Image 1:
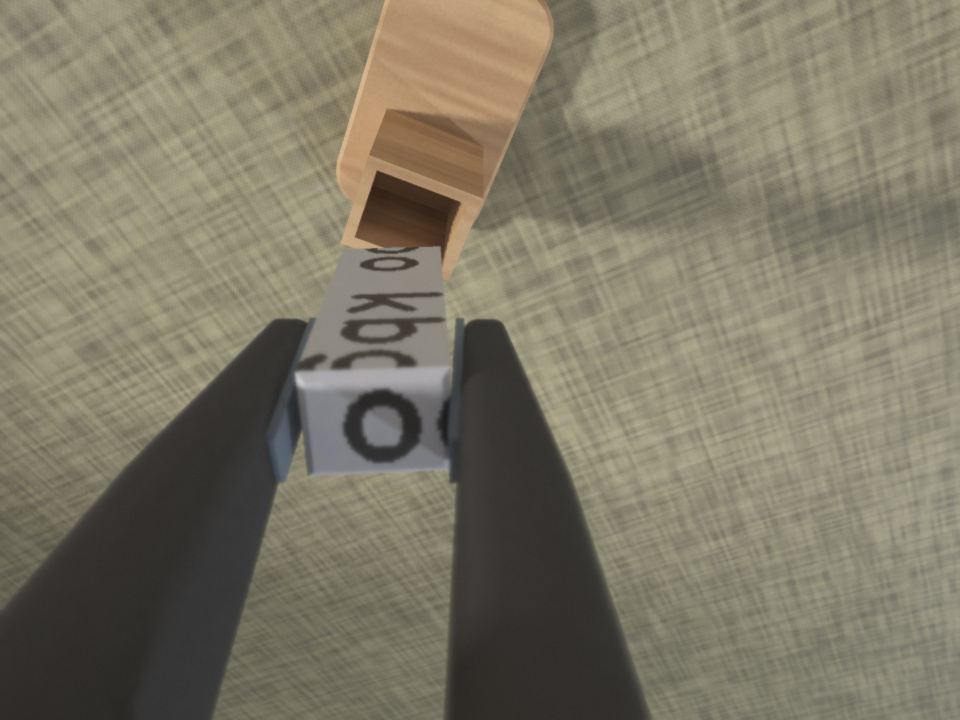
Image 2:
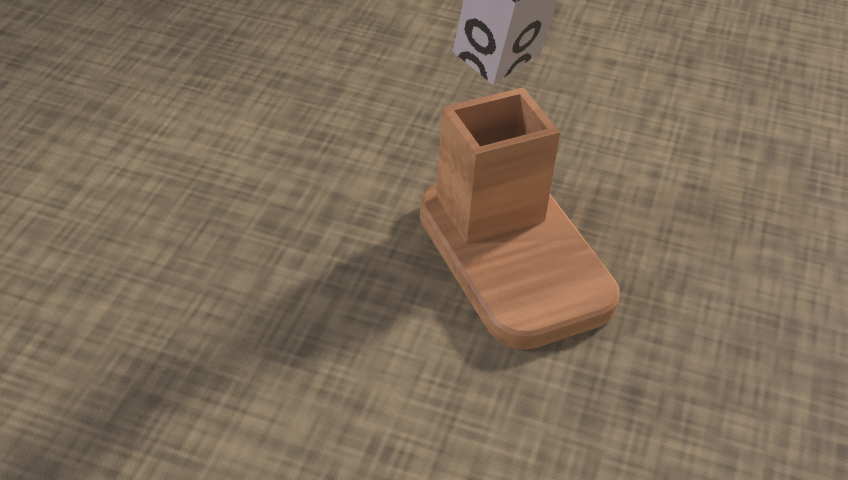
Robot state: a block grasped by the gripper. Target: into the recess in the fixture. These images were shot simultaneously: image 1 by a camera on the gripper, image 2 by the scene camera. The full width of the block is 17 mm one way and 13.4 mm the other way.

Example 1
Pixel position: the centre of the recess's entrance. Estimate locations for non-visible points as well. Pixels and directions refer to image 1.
(410, 221)
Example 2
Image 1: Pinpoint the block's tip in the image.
(394, 282)
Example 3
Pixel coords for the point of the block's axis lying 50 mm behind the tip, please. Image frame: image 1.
(378, 407)
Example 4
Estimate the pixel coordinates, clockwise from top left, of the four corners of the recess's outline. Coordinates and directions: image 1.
(376, 170), (468, 204), (441, 268), (354, 237)
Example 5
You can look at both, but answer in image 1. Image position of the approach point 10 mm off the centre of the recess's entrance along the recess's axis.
(406, 243)
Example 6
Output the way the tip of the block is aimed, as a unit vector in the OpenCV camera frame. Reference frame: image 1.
[-0.07, -0.39, 0.92]
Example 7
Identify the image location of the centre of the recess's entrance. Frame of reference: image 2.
(500, 119)
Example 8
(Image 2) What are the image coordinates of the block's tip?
(496, 54)
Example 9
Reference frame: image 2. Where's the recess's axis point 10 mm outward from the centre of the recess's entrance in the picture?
(504, 86)
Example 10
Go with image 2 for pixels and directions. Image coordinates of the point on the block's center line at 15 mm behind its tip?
(508, 8)
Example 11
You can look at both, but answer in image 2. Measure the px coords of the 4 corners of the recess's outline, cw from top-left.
(453, 110), (520, 94), (548, 128), (480, 146)
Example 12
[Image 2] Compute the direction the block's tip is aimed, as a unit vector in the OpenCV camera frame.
[-0.13, 0.55, 0.82]
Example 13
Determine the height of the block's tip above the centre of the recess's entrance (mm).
15.7 mm
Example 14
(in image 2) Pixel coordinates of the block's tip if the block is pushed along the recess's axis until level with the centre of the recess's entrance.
(490, 106)
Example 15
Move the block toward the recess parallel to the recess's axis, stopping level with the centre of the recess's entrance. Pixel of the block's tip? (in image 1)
(402, 244)
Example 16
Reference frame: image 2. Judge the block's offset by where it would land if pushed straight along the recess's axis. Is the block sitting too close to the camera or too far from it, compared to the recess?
Too far
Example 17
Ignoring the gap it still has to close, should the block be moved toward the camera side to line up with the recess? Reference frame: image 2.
Yes
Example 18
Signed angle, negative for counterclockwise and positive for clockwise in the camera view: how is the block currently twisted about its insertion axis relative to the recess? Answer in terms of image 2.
-21.8°
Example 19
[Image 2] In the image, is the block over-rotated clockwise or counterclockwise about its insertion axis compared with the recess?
counterclockwise
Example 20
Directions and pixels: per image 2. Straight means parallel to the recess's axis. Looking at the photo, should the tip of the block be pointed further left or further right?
It should be pointed further right.
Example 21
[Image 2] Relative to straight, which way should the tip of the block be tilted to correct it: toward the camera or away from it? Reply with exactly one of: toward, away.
toward
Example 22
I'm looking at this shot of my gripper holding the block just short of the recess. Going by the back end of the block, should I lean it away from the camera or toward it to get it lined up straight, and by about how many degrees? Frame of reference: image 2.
Away from the camera, 10.4°
